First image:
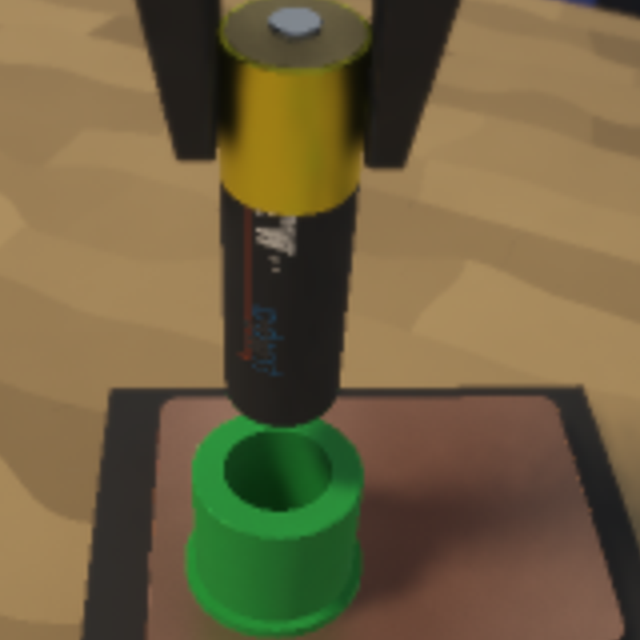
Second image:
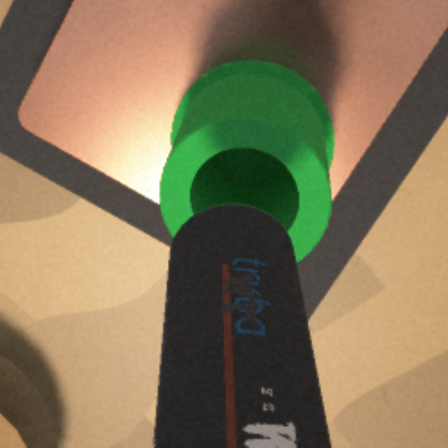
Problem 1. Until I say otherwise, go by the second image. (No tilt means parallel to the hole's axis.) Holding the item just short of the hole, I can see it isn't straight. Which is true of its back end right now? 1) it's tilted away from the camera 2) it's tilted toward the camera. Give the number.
1
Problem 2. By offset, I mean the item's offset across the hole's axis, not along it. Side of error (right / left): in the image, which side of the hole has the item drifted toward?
Left
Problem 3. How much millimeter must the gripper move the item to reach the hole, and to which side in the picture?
0.7 mm to the right
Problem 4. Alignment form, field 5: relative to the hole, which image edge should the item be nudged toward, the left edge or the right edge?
Right edge
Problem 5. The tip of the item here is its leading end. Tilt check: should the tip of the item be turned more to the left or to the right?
right
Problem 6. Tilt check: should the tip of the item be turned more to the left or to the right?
right
